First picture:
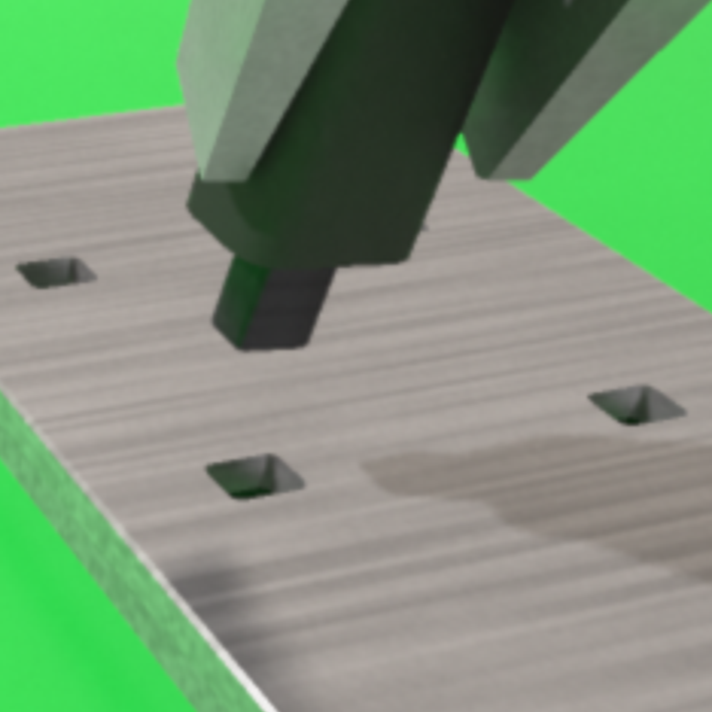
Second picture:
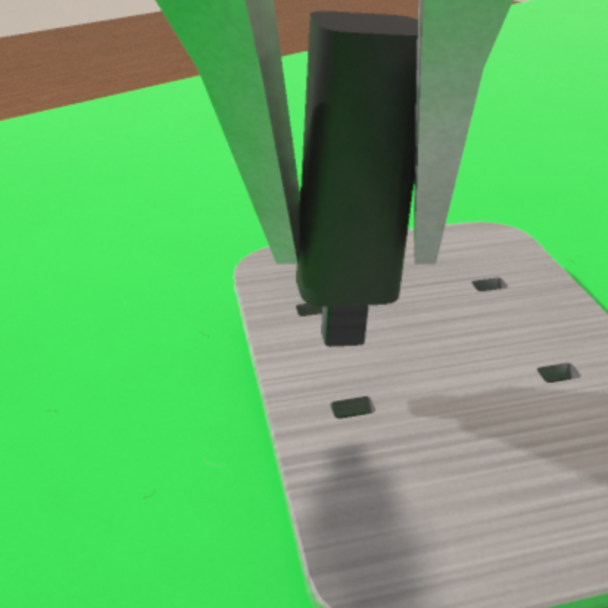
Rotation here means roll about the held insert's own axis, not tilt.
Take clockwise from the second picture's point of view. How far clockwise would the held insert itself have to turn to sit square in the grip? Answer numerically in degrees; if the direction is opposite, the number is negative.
15
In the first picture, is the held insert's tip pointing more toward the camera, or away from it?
away
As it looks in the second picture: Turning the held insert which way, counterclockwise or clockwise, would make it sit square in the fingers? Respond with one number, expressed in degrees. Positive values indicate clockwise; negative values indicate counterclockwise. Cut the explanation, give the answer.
15
